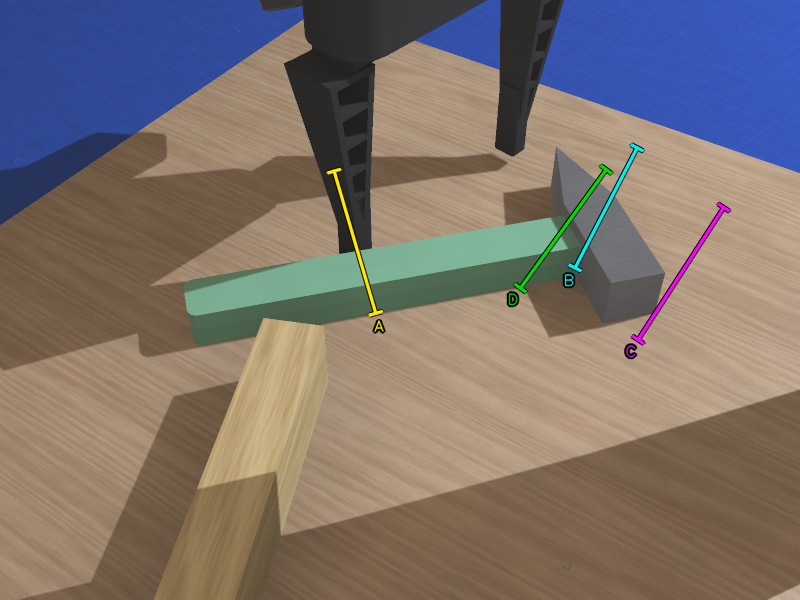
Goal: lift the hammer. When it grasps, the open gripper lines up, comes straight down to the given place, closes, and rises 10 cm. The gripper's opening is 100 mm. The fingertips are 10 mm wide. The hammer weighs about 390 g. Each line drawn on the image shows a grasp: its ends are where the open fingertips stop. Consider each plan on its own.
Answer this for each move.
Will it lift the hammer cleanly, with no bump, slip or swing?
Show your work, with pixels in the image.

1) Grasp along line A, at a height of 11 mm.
Open fingertips: [334, 171] and [375, 313]
Way in: clear.
The fingers overlap it by 7 mm from their tips.
Width at the pads: 24 mm
Once gripped, the pads press on it about 10° from head-on.
Weight: about 390 g
Center of mass: [576, 244], 96 mm horizontally from the middle of where it's gripped
That's more twist than the pads can resist.
Answer: No

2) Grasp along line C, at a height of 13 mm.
Open fingertips: [638, 339] and [723, 207]
Way in: clear.
The fingers overlap it by 11 mm from their tips.
They only catch its edge, so the first finger pushes it aside.
Answer: No
